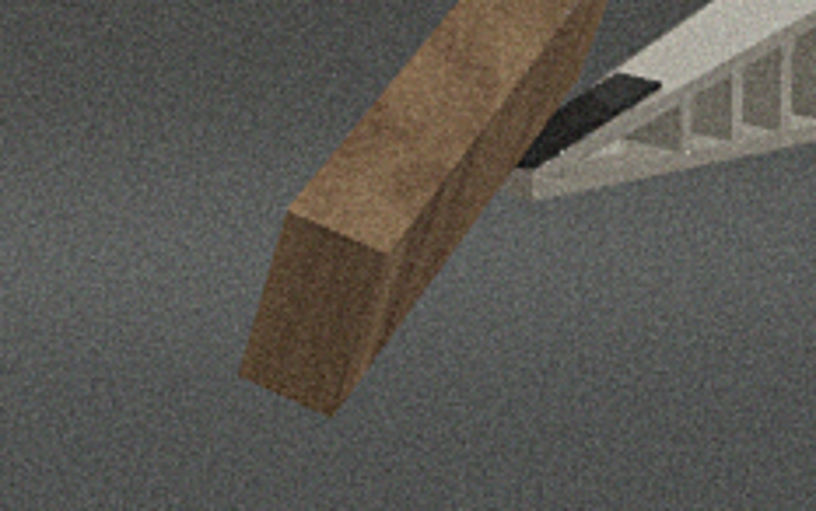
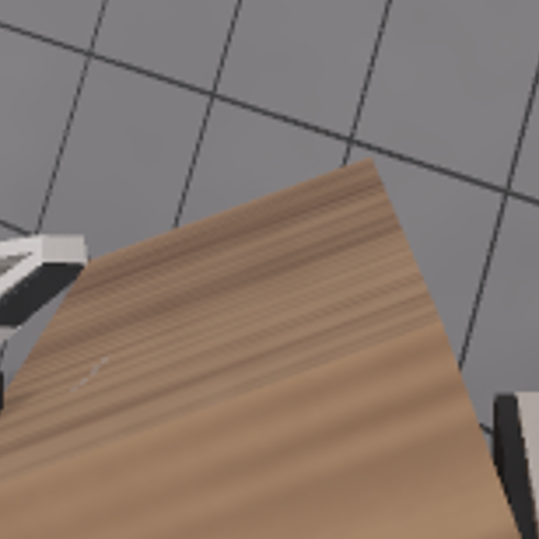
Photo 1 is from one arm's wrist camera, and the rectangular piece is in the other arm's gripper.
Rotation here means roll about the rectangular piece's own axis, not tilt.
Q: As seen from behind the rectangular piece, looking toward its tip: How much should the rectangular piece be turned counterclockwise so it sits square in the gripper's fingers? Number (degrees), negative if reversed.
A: -22
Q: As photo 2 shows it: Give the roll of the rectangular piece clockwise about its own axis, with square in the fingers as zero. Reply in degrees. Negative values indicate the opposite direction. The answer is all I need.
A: -22
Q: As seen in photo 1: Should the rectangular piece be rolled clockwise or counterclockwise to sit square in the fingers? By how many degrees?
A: counterclockwise, 22°
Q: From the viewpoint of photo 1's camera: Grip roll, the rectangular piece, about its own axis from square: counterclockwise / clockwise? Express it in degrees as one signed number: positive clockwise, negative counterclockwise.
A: 22
